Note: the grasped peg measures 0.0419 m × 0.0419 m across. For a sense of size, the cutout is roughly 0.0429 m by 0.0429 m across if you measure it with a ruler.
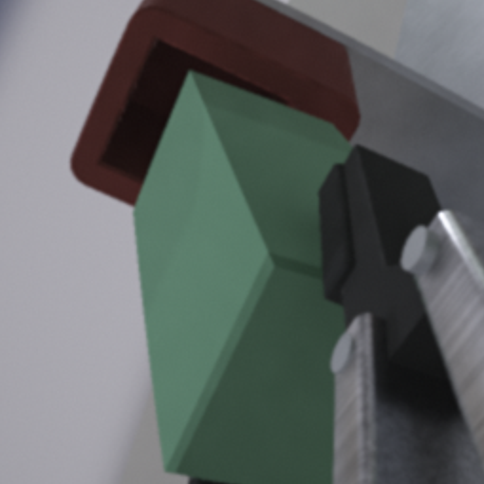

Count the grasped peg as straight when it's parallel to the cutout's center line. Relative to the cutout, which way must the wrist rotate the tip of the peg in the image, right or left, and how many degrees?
Right, 12 degrees
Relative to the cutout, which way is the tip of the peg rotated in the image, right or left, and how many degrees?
Left, 12 degrees
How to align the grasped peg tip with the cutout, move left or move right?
left
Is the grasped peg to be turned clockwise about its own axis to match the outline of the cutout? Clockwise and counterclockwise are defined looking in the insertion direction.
yes
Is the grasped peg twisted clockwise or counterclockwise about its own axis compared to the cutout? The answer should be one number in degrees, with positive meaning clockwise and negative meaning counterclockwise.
-2
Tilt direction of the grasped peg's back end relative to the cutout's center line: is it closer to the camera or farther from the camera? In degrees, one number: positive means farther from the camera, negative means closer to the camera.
-9
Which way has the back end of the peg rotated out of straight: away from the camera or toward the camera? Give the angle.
Toward the camera, 9°
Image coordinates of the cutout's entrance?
(194, 134)
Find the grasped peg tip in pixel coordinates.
(231, 165)
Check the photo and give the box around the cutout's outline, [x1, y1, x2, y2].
[99, 39, 295, 220]
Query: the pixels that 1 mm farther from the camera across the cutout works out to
3.1
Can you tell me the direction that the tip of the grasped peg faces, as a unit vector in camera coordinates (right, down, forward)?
[-0.24, -0.42, 0.88]
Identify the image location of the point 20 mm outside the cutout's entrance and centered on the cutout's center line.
(185, 168)
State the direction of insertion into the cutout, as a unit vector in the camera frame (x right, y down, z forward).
[0.00, -0.53, 0.85]
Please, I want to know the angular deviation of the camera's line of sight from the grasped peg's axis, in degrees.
23°
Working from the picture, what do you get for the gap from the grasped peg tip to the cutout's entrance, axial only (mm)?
12.2 mm
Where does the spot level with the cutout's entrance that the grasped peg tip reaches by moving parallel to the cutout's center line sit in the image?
(234, 145)
